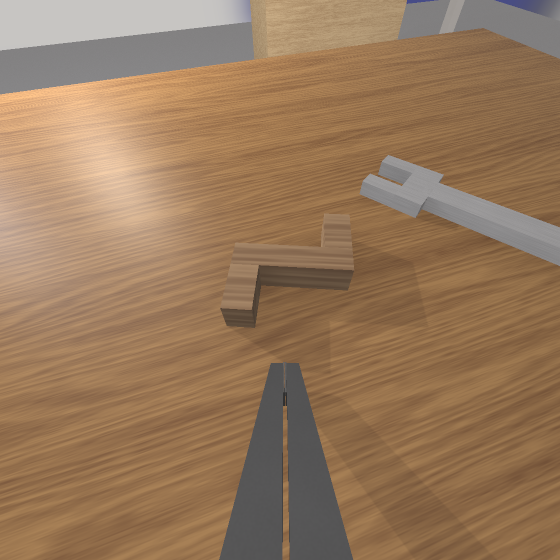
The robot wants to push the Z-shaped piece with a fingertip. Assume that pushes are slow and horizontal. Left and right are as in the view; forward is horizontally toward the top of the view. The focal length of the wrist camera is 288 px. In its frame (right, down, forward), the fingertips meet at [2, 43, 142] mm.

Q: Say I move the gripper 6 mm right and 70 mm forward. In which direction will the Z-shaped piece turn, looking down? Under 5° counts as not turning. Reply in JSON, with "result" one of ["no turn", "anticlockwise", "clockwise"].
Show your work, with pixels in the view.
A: The push goes from [284, 367] to [292, 258].
In the view, it goes mostly up.
The center of mass is at [292, 266].
The push's line passes through the center of mass.
Pushing up, through the center of mass, slides it with almost no turn.
Answer: {"result": "no turn"}
